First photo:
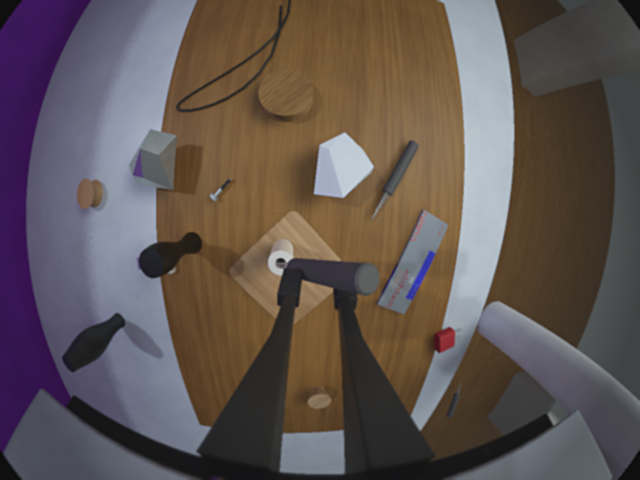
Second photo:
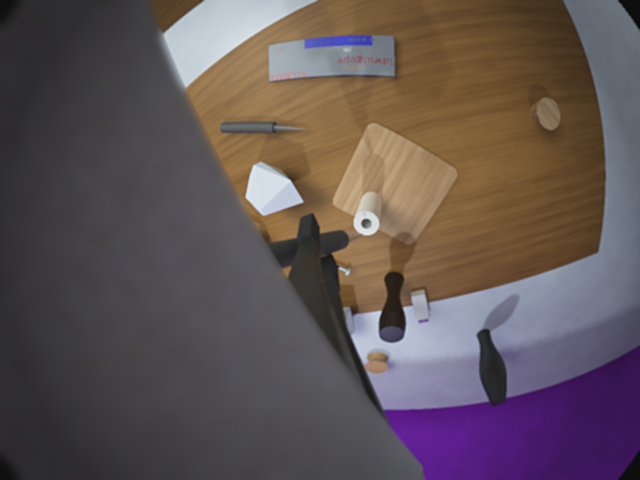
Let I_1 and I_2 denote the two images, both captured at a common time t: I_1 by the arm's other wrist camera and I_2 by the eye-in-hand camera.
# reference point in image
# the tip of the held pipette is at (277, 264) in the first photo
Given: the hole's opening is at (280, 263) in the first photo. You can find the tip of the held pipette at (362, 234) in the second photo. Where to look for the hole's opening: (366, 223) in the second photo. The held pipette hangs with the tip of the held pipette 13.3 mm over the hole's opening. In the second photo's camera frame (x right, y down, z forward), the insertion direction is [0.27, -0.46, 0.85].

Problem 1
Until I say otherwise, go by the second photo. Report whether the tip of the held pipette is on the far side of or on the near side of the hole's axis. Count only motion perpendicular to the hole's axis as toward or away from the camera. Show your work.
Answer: The second photo: tip at (362, 234), hole at (366, 223)
The first photo: tip at (277, 264), hole at (280, 263)
Let g be the gap along the axis, d the offset away from the second photo's camera, and s the offset to the right in the second photo
s ≈ -1.2 mm
In the second photo it looks 8.2 mm out along the axis: 0.41 g + 0.91 d + 0.01 s = 8.2
In the first photo it looks 1.3 mm out along the axis: 0.27 g - 0.37 d + 0.89 s = 1.3
Solving: g = 13.1 mm, d = 3.1 mm
Answer: far side
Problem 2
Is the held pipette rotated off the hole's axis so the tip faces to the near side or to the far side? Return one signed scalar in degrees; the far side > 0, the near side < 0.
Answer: +14
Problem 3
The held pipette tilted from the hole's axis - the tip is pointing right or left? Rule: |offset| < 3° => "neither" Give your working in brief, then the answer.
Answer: Tip at (362, 234)
50 mm back along its center line: (324, 243)
If it were straight, that would be at (351, 274)
The difference has a component of 33.7 px left
At about 1.82 px/mm, that's 33.7 / 1.82 = 18.5 mm
Its tail end leans asin(18.5 / 50) = 22° that way, so its tip points right
Answer: right
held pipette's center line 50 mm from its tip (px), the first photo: (309, 270)
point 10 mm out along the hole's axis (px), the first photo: (280, 266)
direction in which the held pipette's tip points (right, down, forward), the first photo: [-0.50, 0.03, 0.87]
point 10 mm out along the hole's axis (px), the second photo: (365, 229)
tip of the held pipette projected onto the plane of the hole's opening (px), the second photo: (364, 226)
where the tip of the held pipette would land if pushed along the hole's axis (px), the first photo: (278, 260)
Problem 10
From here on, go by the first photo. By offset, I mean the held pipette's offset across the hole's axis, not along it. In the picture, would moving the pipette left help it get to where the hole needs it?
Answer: No
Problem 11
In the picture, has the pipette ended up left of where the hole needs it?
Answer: Yes
